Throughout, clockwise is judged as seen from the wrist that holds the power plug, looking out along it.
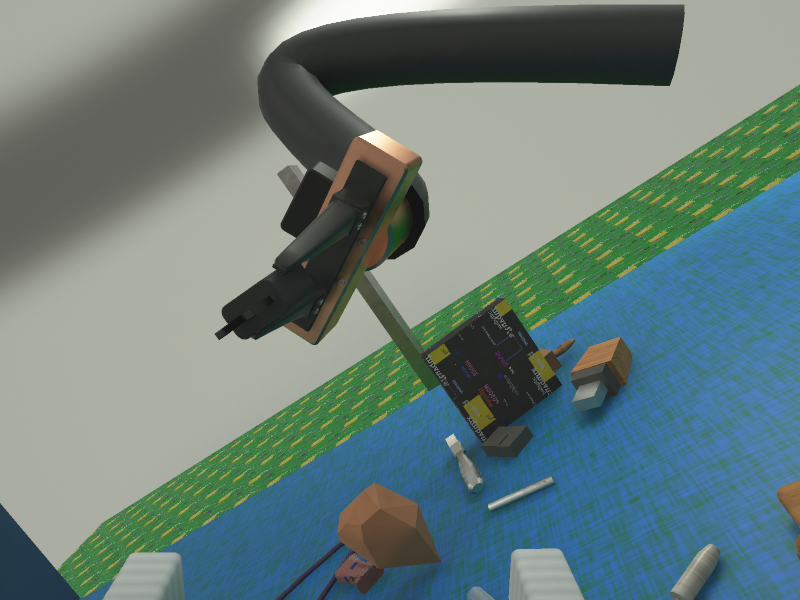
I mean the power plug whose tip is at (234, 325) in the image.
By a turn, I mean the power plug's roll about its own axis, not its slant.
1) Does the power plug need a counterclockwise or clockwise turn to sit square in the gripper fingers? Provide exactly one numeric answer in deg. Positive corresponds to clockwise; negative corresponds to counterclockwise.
26
